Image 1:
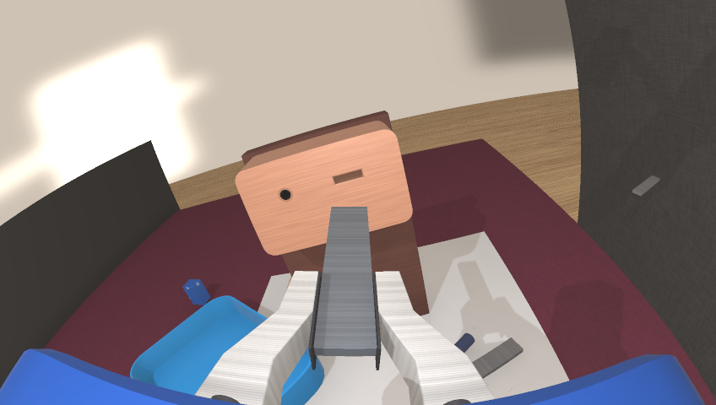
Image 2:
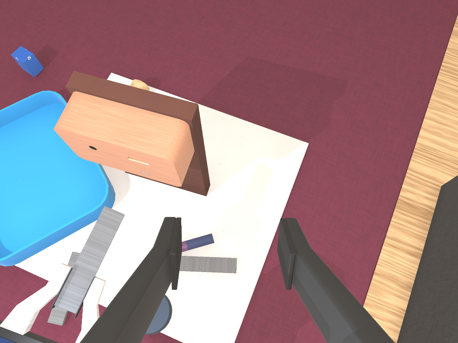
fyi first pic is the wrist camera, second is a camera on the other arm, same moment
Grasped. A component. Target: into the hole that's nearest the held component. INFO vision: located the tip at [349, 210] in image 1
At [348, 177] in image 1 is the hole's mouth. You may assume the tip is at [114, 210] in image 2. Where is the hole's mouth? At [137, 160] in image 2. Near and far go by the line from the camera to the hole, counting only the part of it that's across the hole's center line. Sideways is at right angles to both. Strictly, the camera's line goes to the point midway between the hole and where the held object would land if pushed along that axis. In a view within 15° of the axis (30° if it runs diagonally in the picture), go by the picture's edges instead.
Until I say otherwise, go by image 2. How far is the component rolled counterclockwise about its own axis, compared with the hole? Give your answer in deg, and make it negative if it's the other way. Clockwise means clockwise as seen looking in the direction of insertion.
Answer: -15
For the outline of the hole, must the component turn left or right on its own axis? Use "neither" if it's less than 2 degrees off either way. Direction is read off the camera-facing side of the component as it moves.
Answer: Left
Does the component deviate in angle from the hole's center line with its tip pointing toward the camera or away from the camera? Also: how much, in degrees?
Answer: Toward, 5 degrees
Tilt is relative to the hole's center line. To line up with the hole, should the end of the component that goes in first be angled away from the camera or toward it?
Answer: away
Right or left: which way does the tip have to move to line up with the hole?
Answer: Right
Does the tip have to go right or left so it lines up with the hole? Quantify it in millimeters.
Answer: Right, 1.1 mm
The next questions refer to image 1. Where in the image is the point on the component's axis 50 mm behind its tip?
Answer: [346, 292]
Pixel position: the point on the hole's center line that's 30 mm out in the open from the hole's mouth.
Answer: [351, 198]
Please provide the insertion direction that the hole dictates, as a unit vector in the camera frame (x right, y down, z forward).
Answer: [-0.07, -0.40, 0.92]
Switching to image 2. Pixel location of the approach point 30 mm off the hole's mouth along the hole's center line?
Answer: [122, 197]
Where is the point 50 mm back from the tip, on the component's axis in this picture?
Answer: [81, 278]
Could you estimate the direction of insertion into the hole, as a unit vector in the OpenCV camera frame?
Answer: [0.29, -0.89, 0.35]
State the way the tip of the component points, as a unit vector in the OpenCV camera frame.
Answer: [0.37, -0.88, 0.28]
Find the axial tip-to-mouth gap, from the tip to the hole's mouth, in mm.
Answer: 40.1 mm
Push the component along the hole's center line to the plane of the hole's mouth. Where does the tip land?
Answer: [136, 160]
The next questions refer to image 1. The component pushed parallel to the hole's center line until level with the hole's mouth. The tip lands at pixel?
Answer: [345, 179]
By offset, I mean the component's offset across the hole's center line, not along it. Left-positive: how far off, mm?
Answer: 1.4 mm
